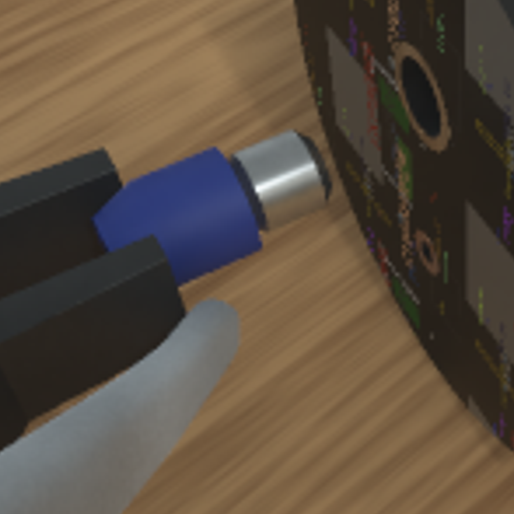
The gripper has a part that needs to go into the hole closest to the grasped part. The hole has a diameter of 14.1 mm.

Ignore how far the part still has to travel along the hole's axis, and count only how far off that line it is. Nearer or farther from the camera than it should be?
farther
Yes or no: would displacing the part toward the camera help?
Yes
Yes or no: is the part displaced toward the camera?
No
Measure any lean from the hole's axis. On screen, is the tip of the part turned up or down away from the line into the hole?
up
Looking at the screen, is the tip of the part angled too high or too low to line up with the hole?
Too high
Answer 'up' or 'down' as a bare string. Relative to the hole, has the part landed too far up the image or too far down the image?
down
